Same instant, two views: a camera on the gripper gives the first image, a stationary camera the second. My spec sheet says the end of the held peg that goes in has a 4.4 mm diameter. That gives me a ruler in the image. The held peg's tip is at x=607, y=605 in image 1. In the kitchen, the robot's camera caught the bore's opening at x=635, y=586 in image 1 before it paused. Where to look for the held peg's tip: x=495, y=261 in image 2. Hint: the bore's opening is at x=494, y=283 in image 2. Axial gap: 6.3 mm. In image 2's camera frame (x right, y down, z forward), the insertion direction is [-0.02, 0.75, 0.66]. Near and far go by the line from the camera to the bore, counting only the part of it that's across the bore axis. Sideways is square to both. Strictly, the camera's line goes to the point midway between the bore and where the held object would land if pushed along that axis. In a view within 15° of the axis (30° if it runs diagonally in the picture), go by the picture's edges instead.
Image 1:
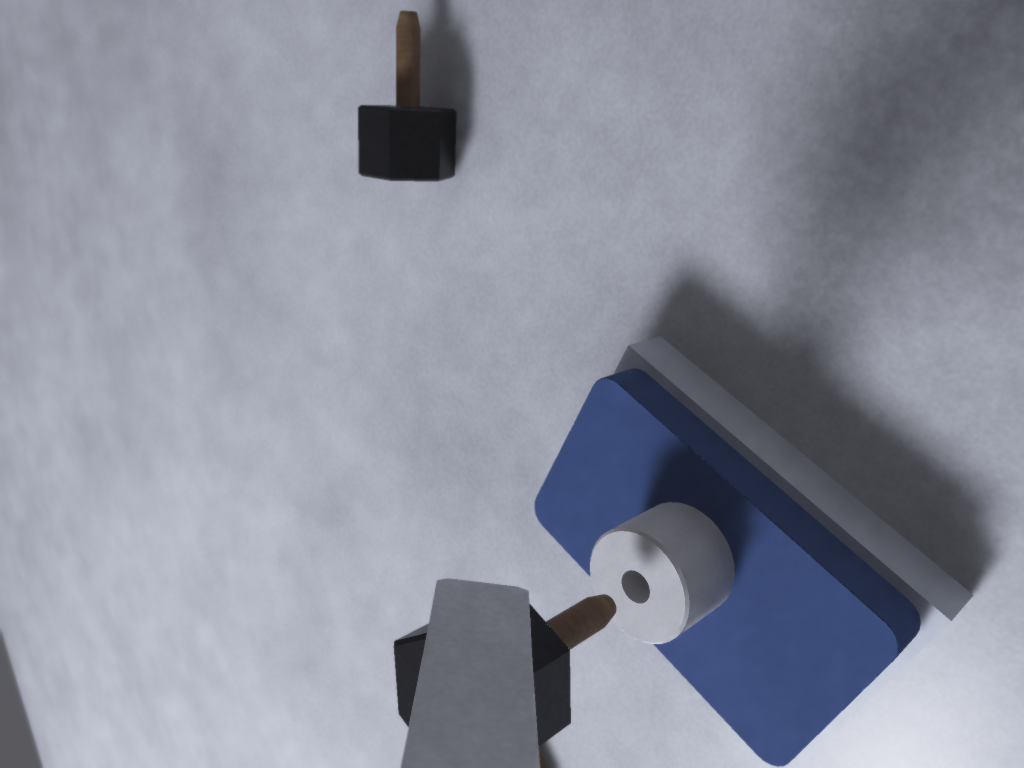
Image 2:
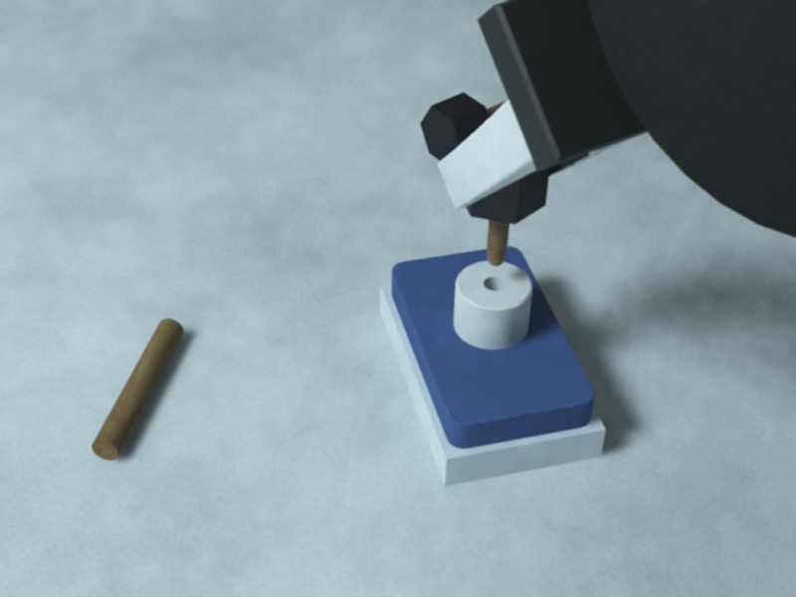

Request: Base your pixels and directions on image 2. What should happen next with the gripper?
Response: It's lined up and straight, so push it straight in.

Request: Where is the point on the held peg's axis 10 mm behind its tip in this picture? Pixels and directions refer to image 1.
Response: x=557, y=636

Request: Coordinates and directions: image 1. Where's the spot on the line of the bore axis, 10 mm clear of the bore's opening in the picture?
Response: x=589, y=615

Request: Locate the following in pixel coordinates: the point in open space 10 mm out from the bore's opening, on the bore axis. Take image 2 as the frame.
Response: x=497, y=247

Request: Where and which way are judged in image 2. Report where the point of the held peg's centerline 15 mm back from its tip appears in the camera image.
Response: x=500, y=205

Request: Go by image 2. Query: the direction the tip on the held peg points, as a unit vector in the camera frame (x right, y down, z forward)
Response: [-0.02, 0.75, 0.66]

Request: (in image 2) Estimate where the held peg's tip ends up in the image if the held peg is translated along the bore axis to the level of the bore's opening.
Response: x=493, y=284

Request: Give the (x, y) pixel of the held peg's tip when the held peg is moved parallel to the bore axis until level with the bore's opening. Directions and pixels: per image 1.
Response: x=635, y=587

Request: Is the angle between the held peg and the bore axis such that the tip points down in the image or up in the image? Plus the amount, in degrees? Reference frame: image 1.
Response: down, 0.2°
